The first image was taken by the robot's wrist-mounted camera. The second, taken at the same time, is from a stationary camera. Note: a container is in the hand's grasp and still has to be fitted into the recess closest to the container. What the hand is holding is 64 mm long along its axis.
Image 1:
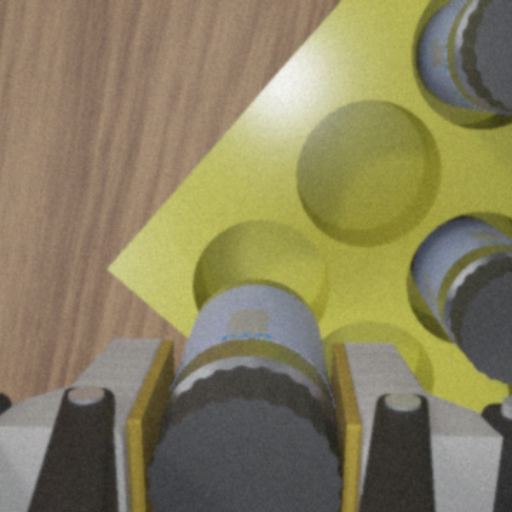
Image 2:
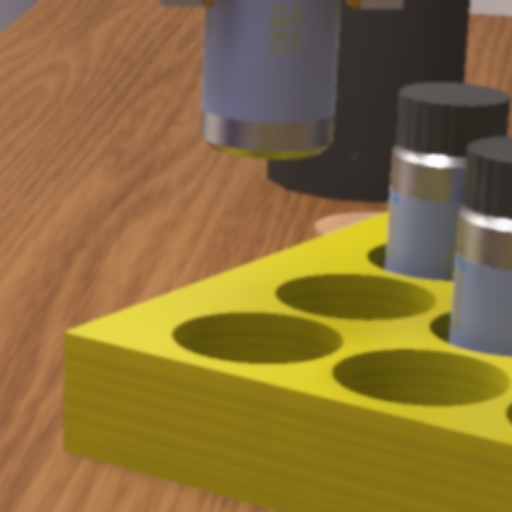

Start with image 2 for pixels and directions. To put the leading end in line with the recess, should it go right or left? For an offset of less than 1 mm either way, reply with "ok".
ok
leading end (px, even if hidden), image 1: (256, 338)
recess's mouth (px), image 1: (261, 288)
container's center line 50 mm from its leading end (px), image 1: (248, 442)
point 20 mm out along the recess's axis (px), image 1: (259, 310)
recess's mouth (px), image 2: (257, 337)
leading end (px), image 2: (266, 146)
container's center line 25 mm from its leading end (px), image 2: (271, 23)
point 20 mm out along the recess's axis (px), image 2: (261, 245)
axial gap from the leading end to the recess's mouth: 40.6 mm
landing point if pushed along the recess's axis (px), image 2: (257, 337)
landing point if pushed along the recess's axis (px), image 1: (261, 288)
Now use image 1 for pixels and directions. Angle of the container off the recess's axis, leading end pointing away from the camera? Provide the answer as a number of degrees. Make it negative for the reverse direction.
1
